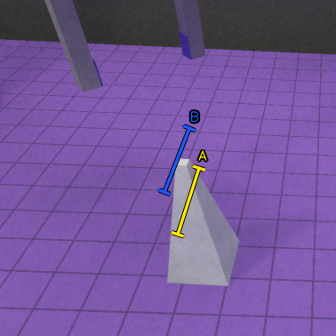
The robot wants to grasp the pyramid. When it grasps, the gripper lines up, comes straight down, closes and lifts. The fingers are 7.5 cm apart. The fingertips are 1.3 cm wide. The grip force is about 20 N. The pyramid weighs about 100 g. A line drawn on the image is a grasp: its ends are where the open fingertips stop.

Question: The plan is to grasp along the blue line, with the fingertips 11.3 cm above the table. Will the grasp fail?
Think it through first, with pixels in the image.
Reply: Open fingertips: (189, 128) and (164, 192)
Way in: clear.
Between the pads: nothing. They close 0.4 cm short of it.
Answer: Yes.
